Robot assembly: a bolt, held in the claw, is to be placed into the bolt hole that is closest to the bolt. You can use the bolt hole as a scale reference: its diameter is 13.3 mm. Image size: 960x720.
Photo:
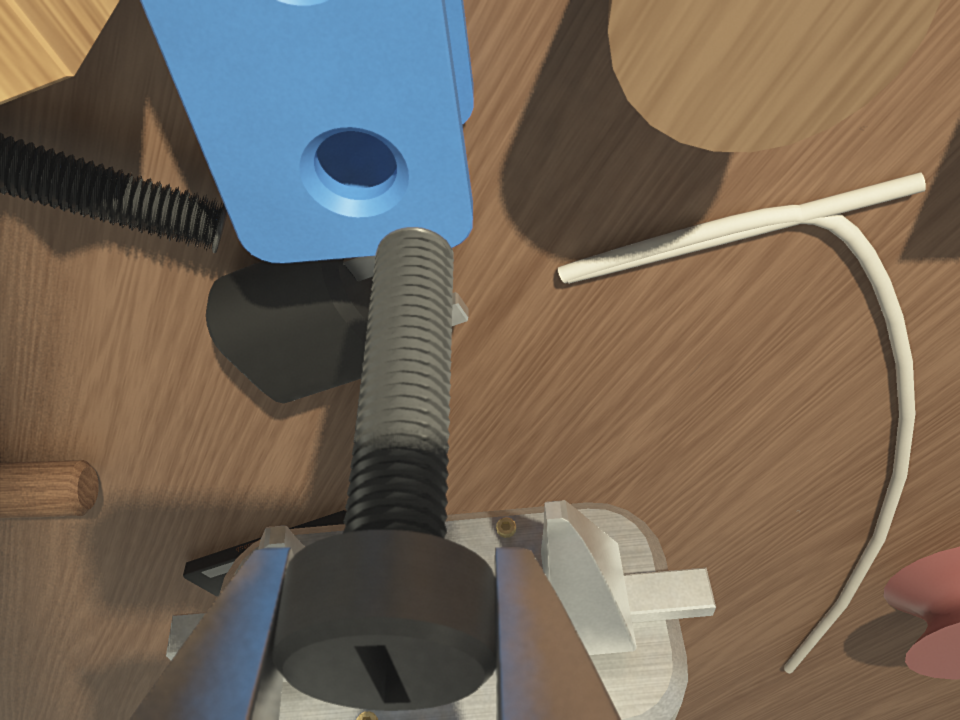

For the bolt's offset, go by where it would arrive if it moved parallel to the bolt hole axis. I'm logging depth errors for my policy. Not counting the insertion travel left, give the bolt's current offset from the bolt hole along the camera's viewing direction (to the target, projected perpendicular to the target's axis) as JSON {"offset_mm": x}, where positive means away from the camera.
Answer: {"offset_mm": 1.5}
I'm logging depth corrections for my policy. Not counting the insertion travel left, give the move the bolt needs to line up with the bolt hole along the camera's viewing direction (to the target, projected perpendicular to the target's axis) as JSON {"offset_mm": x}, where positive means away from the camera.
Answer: {"offset_mm": -1.5}
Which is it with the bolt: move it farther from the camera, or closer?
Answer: Move it closer to the camera, 1.5 mm.
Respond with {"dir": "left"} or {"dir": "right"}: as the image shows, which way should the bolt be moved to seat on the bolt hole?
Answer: {"dir": "left"}
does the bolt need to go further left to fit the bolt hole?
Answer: yes
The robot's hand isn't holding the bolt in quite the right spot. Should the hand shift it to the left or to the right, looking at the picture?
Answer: It should shift it to the left.
